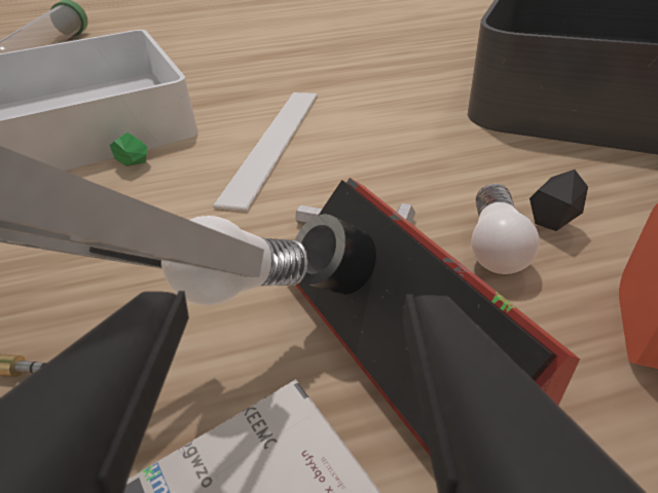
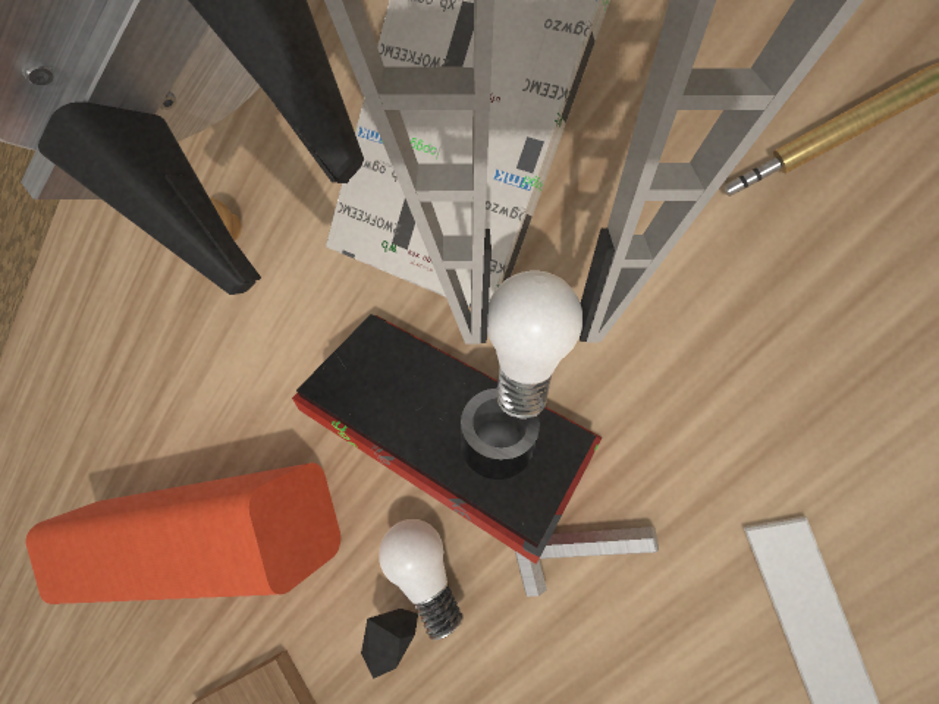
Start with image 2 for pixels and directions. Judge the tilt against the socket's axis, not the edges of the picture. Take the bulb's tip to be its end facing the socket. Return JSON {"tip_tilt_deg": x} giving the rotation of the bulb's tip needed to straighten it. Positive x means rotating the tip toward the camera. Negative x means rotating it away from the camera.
{"tip_tilt_deg": -13}
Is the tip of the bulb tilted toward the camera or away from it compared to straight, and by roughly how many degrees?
Toward the camera, 13°
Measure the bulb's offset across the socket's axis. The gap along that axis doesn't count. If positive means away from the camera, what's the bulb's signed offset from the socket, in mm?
+6.2 mm
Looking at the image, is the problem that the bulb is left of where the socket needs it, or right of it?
It's right of it.
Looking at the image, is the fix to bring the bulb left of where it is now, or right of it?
The fix is to bring it left.
